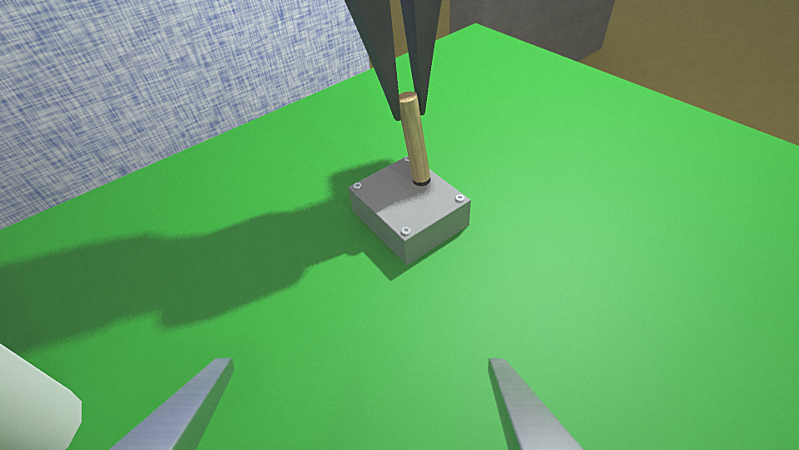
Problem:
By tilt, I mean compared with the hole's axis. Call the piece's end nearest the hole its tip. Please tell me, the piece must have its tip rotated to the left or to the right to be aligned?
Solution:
To the left.
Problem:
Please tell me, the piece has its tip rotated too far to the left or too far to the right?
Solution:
Too far to the right.
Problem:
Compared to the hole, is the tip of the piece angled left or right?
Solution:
Right.
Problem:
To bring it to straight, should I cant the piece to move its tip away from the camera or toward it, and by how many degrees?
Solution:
Tip away from the camera, 2°
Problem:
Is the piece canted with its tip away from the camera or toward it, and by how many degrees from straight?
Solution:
Tip toward the camera, 2°
